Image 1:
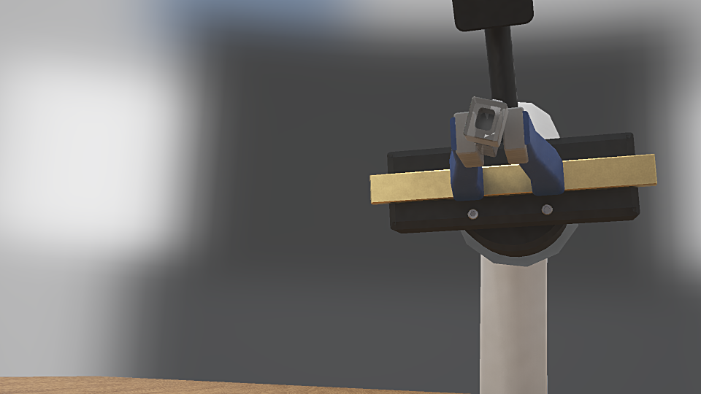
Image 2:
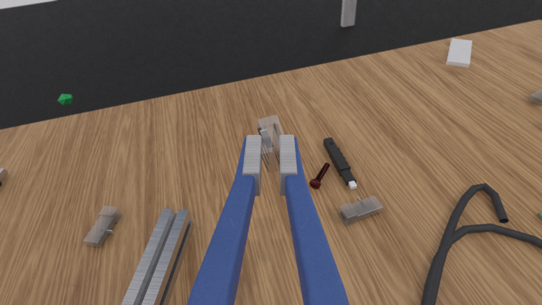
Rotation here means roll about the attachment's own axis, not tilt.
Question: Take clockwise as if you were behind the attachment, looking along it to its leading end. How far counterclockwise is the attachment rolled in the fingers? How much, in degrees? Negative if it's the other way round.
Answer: 17
